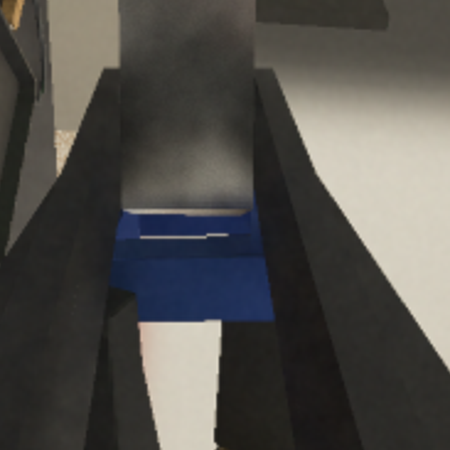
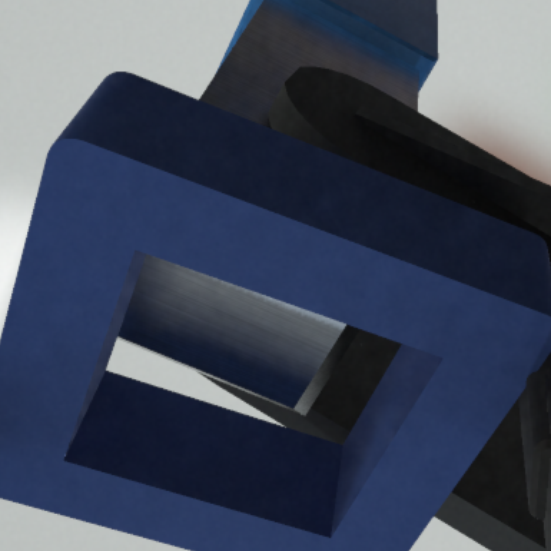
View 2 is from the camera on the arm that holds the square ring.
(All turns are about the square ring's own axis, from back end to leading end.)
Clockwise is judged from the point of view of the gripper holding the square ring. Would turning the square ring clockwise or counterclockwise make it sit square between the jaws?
counterclockwise

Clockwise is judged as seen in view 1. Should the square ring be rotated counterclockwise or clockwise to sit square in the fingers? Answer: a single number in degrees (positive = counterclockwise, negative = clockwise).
-25.2
